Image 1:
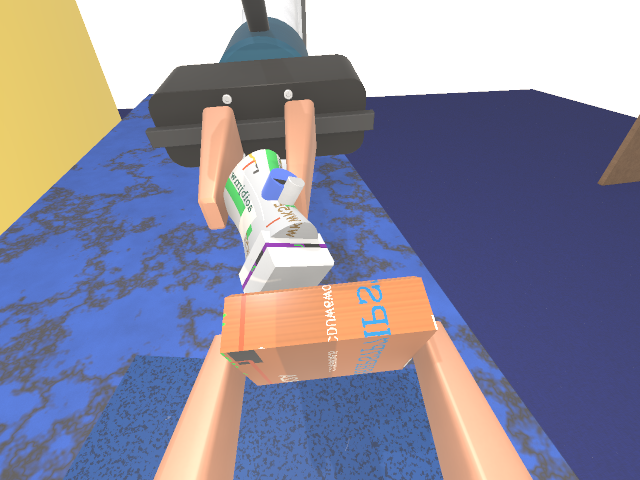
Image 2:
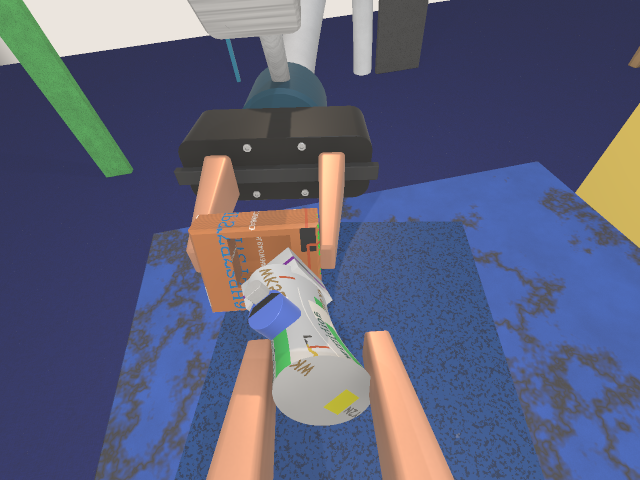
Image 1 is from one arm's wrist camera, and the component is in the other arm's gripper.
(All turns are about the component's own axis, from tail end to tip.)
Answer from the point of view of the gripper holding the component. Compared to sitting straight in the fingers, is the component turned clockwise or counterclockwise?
Counterclockwise

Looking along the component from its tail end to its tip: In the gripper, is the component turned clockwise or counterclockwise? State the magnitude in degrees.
Counterclockwise, 32°

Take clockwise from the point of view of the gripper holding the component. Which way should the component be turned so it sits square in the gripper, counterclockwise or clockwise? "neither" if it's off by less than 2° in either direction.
Clockwise
